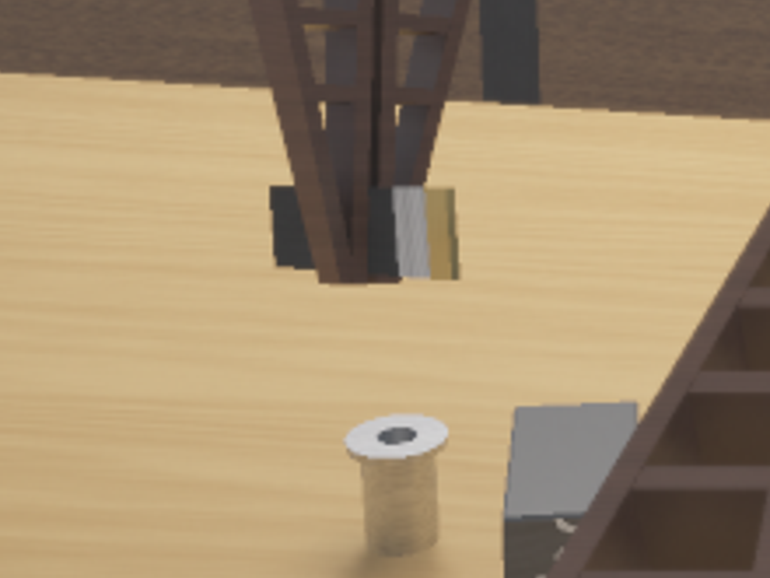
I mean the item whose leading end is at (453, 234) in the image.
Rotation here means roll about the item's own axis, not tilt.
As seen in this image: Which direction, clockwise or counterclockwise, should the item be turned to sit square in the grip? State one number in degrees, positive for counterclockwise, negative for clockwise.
-4
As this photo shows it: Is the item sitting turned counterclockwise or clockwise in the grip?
Counterclockwise
